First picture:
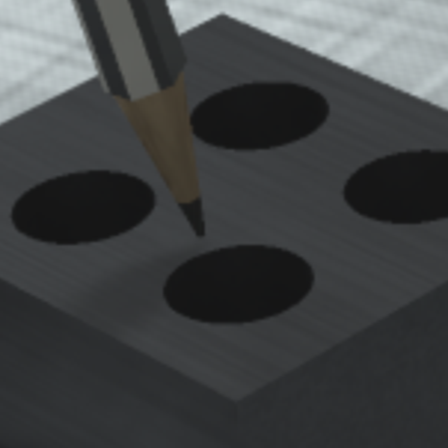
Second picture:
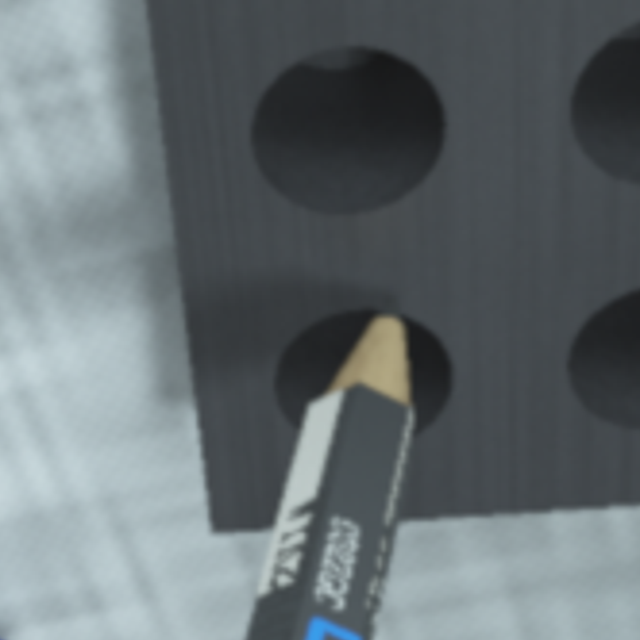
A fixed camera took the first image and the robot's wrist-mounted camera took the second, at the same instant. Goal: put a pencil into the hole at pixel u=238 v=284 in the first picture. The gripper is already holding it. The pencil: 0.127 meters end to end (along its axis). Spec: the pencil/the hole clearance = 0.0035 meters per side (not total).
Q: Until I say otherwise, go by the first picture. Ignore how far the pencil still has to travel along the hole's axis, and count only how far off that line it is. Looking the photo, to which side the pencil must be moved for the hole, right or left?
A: Right
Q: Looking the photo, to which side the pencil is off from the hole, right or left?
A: Left
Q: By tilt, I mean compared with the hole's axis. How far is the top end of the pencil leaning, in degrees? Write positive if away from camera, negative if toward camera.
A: -2°
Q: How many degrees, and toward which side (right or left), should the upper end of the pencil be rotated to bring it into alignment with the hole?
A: 10° to the right
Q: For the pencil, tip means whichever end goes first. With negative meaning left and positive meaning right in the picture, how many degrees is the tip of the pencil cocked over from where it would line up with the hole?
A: 10°
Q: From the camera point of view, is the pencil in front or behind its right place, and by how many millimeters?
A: Behind, 10 mm
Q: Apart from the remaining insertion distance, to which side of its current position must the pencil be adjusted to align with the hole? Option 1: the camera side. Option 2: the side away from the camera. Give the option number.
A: 1
